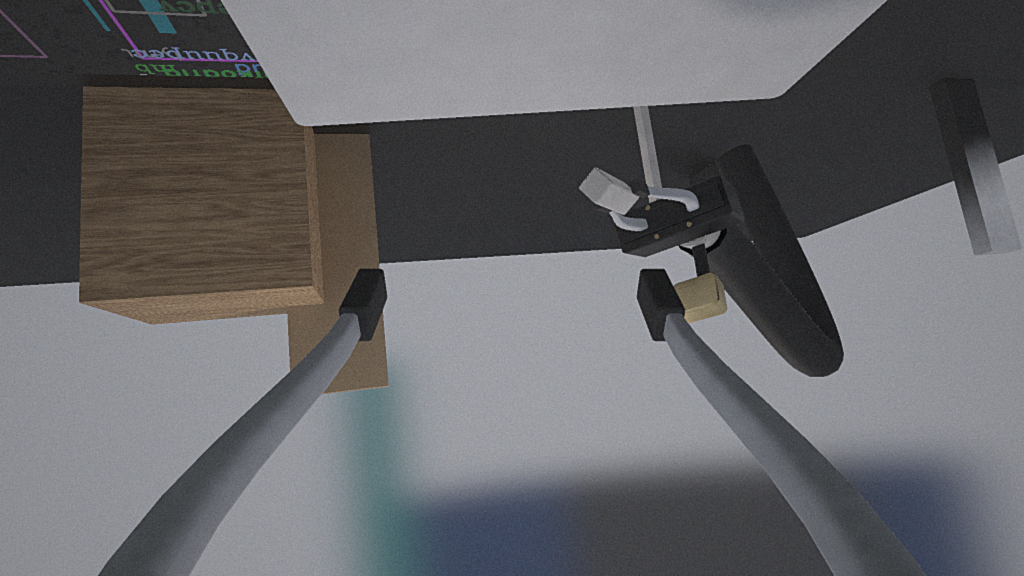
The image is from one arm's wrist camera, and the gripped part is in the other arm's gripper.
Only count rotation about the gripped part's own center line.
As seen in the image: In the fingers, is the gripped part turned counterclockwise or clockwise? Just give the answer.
counterclockwise
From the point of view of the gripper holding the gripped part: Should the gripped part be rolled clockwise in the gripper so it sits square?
no
